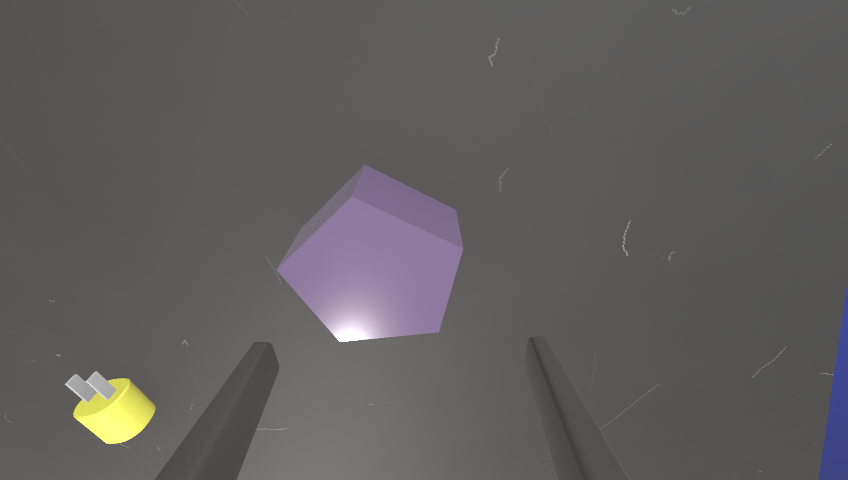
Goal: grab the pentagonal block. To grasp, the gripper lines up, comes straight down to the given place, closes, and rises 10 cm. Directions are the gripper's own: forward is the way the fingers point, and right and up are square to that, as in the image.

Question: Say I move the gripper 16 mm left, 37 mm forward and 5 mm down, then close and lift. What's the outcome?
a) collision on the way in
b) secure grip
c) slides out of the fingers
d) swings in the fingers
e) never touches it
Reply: b

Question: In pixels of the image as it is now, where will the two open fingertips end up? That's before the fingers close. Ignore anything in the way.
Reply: (273, 298) and (470, 294)

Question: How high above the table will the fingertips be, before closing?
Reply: 13 mm
